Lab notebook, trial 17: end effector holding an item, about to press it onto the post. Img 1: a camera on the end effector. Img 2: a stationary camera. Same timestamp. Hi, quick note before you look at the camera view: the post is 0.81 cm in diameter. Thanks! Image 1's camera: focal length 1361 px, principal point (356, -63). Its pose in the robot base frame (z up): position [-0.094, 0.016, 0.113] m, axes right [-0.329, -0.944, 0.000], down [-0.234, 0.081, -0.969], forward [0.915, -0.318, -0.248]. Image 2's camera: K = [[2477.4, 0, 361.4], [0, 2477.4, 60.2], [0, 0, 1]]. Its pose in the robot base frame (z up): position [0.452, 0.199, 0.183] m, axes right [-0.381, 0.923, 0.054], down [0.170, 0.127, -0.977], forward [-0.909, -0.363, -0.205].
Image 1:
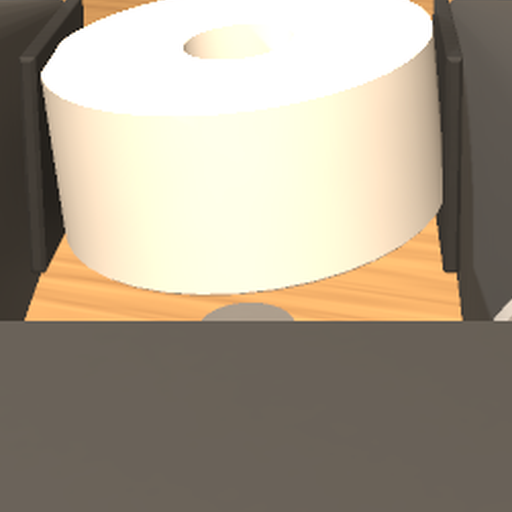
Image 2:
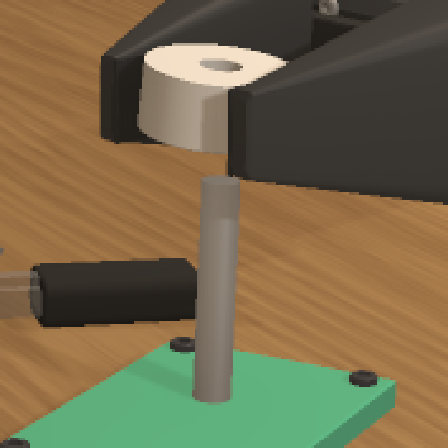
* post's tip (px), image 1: (246, 326)
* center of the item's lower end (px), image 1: (257, 201)
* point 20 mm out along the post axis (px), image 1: (241, 101)
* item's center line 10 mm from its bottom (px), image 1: (243, 88)
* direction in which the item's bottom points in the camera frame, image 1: [0.09, 0.96, 0.25]
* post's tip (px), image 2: (221, 180)
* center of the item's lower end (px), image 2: (213, 131)
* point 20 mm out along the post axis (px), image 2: (225, 85)
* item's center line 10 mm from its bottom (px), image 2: (218, 84)
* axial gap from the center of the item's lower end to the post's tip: 1.05 cm
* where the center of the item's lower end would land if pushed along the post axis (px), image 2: (211, 180)
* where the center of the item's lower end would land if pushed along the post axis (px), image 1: (259, 314)

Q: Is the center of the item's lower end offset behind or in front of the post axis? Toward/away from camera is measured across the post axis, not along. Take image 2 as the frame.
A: in front

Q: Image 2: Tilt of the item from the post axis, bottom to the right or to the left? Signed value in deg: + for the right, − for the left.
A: -4

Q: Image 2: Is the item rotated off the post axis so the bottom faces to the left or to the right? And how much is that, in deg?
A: left, 4°

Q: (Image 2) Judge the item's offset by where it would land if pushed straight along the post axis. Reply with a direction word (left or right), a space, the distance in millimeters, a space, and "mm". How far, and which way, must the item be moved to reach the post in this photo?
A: right 2.0 mm

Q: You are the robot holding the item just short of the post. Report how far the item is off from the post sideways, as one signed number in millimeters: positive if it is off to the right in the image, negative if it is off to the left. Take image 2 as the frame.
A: -2.0 mm

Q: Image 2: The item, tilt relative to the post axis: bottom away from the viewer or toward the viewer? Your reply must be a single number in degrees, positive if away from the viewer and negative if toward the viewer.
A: 3
